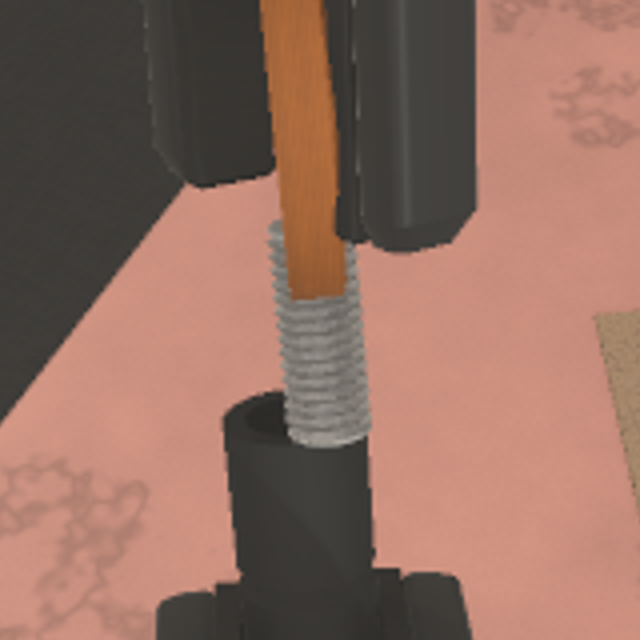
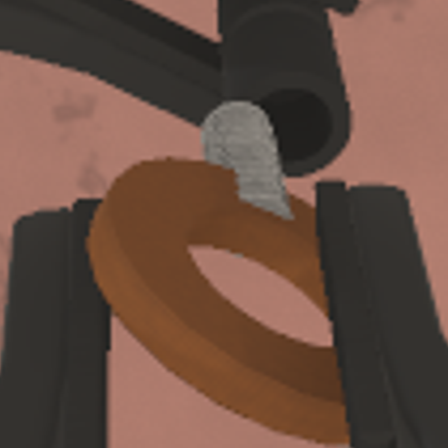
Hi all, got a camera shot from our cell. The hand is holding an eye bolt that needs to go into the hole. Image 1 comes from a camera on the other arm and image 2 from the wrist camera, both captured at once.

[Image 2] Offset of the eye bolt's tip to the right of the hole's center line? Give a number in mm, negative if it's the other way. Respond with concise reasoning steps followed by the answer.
Leading end at [236, 131], hole at [290, 125]
Gap along the axis ≈ 0.2 mm
Pushed straight in, it lands at [236, 130]
Its miss has a component of 54.5 px to the left
Scale that way ≈ 12.18 px/mm
Offset = 54.5 / 12.18 = 4.5 mm
=> -4.5

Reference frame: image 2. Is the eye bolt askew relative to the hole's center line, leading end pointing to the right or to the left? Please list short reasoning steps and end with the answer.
Leading end at [236, 131]
30 mm back along its center line: [276, 350]
If it were straight, that would be at [260, 351]
The difference has a component of 15.7 px to the right
At about 14.93 px/mm, that's 15.7 / 14.93 = 1.1 mm
Its rear end leans asin(1.1 / 30) = 2° that way, so its leading end points to the left
=> Left
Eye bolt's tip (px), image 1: [330, 431]
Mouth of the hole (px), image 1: [293, 415]
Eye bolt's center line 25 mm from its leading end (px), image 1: [295, 66]
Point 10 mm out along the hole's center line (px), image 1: [282, 281]
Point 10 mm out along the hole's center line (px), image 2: [301, 188]
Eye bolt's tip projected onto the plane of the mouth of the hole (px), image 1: [330, 434]

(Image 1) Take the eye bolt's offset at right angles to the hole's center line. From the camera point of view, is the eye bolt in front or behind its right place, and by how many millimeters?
In front, 3.8 mm
